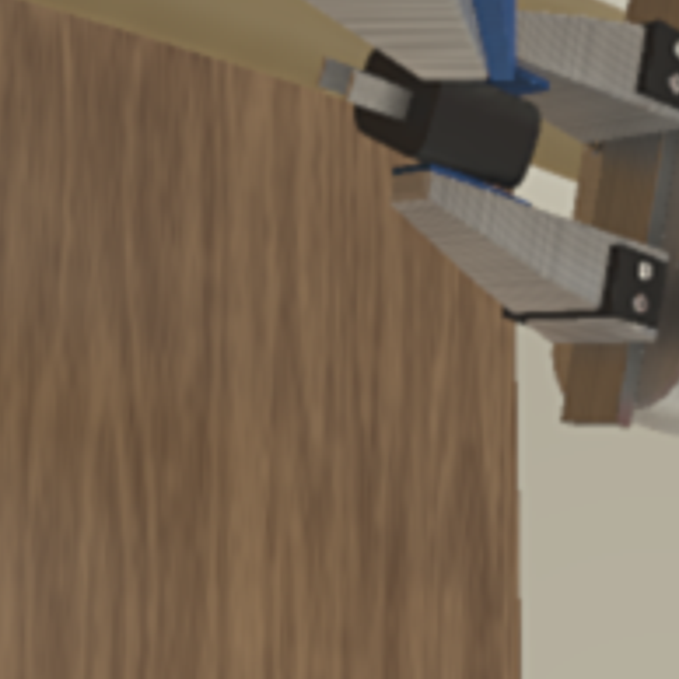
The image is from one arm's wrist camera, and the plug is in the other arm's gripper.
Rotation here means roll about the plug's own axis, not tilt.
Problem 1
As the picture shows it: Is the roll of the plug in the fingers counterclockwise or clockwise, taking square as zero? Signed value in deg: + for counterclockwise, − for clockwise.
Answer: -20
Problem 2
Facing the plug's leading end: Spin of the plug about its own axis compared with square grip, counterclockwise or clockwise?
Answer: Clockwise
